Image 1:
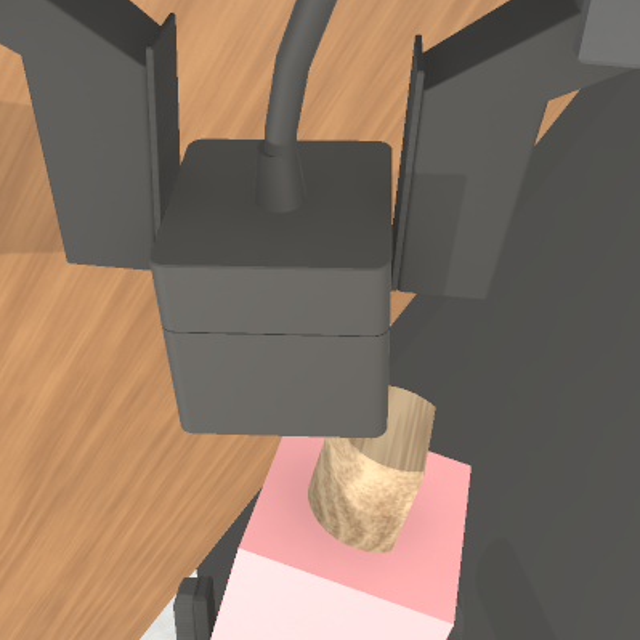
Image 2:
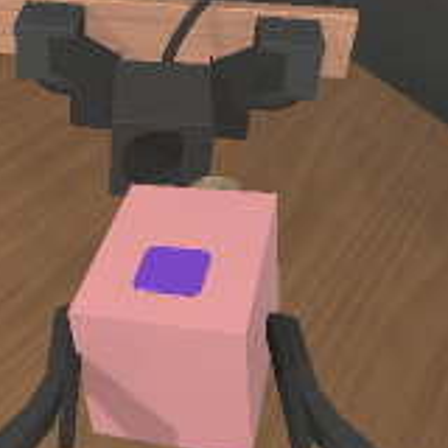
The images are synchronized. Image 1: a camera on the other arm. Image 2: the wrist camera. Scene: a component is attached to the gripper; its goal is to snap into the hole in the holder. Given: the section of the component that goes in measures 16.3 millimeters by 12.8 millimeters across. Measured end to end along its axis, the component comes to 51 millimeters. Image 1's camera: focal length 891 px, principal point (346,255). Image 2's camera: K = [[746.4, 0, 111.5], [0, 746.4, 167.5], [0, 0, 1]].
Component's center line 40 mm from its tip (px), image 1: (320,617)
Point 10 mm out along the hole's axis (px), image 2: (161,193)
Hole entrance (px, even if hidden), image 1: (291,363)
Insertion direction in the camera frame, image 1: [-0.01, -0.78, -0.62]

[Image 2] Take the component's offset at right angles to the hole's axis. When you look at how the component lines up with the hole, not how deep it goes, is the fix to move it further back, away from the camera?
No

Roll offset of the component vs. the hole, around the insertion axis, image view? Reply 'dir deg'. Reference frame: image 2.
ccw 10
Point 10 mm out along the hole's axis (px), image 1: (295,419)

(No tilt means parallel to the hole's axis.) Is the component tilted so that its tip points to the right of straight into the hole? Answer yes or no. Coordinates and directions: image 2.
yes
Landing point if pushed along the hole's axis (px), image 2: (216,168)

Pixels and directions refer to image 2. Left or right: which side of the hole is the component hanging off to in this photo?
right

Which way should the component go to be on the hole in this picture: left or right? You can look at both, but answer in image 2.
left
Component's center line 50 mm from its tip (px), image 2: (163,383)
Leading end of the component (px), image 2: (220,206)
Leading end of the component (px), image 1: (396,426)
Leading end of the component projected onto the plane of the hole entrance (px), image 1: (399,358)

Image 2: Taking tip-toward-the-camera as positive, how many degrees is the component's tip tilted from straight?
-9 degrees
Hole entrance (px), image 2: (160,162)

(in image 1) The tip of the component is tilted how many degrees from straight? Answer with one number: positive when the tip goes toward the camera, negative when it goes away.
-6°
